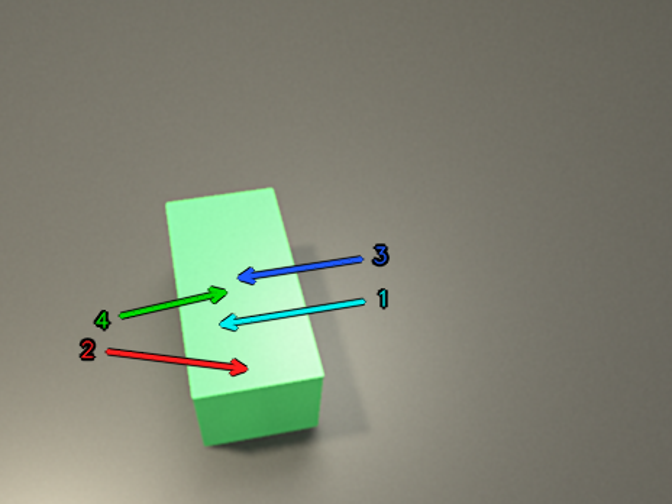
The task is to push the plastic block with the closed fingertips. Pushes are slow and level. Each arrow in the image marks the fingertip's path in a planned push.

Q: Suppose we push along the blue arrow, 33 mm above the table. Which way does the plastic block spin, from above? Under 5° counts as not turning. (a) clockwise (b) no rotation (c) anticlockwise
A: c

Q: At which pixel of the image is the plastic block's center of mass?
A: (239, 311)

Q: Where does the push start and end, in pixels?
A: From (360, 259) to (240, 277)
